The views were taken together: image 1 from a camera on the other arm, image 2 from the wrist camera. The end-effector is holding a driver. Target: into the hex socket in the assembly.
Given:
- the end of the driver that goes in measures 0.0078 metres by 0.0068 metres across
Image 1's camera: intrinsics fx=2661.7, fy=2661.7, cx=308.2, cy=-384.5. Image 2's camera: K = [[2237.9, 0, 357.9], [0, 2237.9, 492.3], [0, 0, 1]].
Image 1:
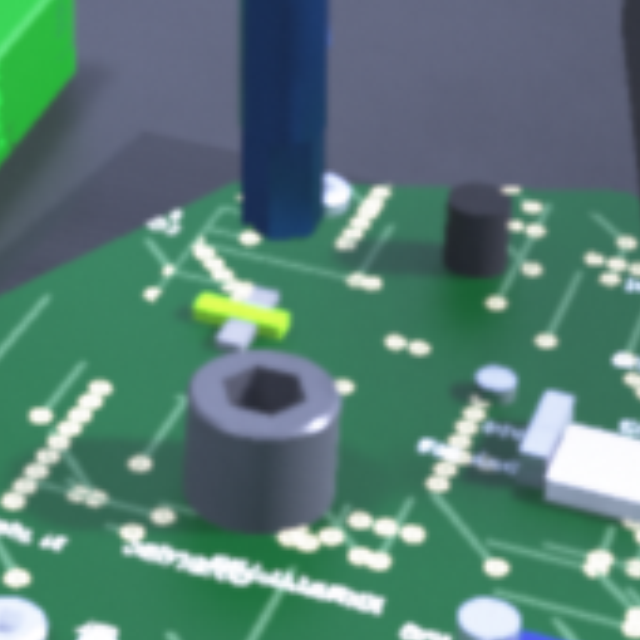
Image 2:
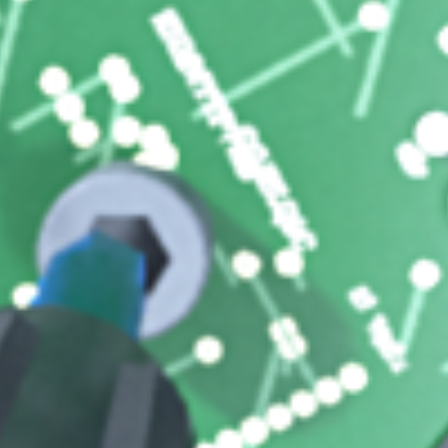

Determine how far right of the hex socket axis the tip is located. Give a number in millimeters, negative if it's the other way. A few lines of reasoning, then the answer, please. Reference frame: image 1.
Tip at [282, 223], hex socket at [264, 390]
Gap along the axis ≈ 17.6 mm
Pushed straight in, it lands at [271, 395]
Its miss has a component of 7.9 px right
Scale that way ≈ 10.92 px/mm
Offset = 7.9 / 10.92 = 0.7 mm
Answer: 0.7
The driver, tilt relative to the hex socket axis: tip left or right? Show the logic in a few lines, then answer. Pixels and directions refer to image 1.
Tip at [282, 223]
20 mm back along its center line: [284, 20]
If it were straight, that would be at [295, 18]
The difference has a component of 11.4 px left
At about 11.44 px/mm, that's 11.4 / 11.44 = 1.0 mm
Its tail end leans asin(1.0 / 20) = 3° that way, so its tip points right
Answer: Right
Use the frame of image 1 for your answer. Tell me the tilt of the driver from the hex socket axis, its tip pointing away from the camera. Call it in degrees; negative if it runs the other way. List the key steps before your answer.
If it were straight, the driver would be seen about 61° from end-on
It's seen about 59° from end-on
Its tail end leans 61 - 59 = 2° toward the camera, so its tip points away from the camera
Answer: 2
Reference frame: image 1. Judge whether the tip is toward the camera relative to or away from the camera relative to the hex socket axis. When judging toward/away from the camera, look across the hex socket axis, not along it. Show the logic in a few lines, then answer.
Tip at [282, 223], hex socket at [264, 390]
Gap along the axis ≈ 17.6 mm
Pushed straight in, it lands at [271, 395]
Its miss has a component of 4.7 px toward the camera
Scale that way ≈ 6.14 px/mm
Offset = 4.7 / 6.14 = 0.8 mm
Answer: Toward
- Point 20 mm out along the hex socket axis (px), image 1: [276, 194]
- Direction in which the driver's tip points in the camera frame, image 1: [-0.01, 0.95, 0.30]
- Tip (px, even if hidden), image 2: [98, 279]
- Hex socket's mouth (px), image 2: [122, 258]
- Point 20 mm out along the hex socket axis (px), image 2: [95, 298]
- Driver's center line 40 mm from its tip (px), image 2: [58, 396]
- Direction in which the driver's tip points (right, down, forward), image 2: [-0.05, -0.26, 0.96]
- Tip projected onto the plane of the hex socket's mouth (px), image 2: [122, 246]
